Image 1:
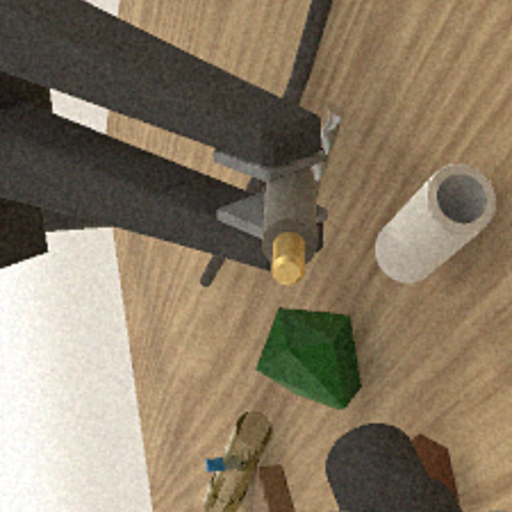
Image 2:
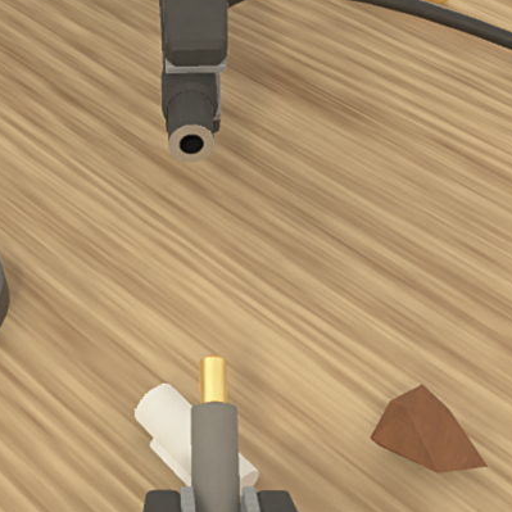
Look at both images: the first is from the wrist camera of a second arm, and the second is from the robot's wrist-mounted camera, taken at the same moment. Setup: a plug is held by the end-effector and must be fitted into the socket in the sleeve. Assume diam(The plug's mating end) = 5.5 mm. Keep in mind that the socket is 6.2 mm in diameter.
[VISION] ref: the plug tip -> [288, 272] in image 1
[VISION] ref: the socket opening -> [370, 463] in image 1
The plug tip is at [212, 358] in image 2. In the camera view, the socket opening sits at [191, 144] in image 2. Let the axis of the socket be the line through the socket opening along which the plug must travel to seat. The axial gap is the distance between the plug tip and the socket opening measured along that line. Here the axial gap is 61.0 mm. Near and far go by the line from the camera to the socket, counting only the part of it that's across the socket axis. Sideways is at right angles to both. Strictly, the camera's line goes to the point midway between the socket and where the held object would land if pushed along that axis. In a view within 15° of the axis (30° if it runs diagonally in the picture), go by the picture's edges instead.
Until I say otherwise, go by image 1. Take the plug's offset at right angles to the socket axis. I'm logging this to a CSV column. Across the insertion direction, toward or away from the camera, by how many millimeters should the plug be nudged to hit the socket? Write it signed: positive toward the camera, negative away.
3
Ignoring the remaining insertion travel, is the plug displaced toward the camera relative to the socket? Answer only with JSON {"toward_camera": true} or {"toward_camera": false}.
{"toward_camera": false}
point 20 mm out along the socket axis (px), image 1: [334, 382]
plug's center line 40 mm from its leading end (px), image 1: [291, 181]
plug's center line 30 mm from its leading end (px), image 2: [216, 502]
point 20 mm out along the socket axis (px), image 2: [194, 205]
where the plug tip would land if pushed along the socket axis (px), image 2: [201, 149]
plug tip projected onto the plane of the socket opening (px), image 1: [382, 479]
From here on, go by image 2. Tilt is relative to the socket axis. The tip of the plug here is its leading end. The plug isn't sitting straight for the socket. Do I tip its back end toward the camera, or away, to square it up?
Toward
